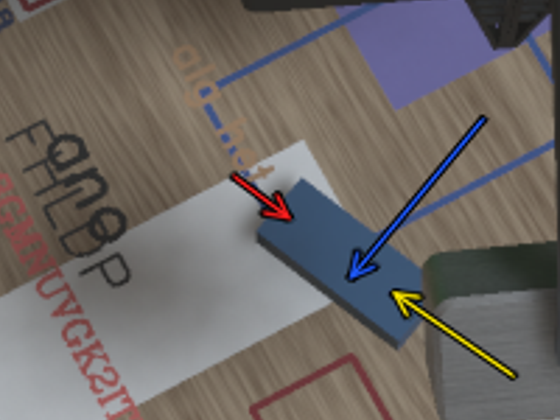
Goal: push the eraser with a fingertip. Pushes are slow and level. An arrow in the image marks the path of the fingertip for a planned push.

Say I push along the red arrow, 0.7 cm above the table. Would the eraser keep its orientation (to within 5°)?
Yes.
